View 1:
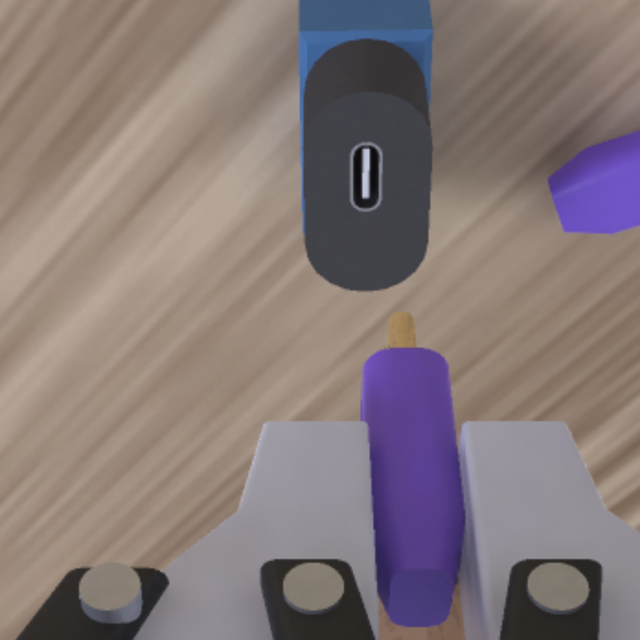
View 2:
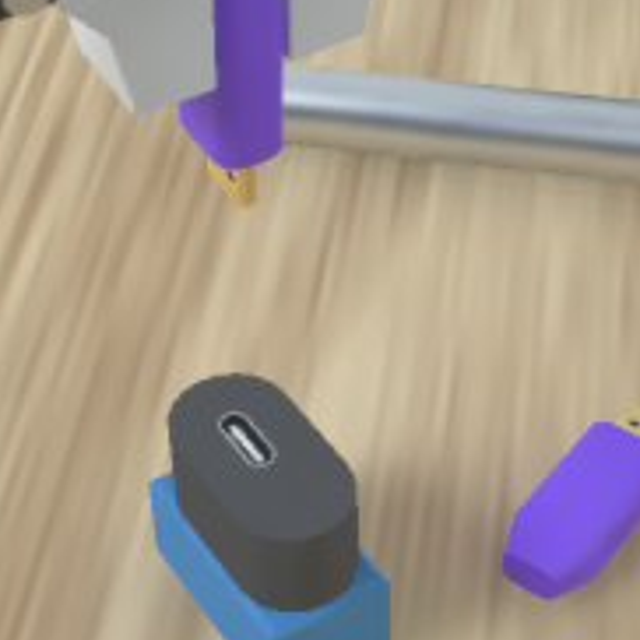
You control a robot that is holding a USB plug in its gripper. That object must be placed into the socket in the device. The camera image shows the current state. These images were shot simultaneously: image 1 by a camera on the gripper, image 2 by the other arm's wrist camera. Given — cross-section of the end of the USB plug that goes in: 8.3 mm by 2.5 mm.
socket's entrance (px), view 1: (366, 177)
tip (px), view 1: (399, 342)
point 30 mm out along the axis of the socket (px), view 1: (373, 338)
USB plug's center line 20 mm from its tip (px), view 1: (411, 492)
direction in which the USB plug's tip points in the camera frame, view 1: [0.00, -0.70, 0.72]
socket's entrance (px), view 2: (246, 439)
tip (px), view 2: (232, 185)
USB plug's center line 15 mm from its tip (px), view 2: (229, 73)
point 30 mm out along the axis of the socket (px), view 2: (232, 244)
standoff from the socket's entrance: 34.8 mm
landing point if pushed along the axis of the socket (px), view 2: (249, 413)
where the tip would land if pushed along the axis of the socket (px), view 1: (386, 152)
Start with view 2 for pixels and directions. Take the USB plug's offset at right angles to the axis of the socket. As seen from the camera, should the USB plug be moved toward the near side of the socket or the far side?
near
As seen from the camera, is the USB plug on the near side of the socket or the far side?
far
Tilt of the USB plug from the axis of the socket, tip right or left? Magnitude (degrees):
2° left
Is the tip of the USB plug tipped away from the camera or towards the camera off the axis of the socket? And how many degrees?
2° away
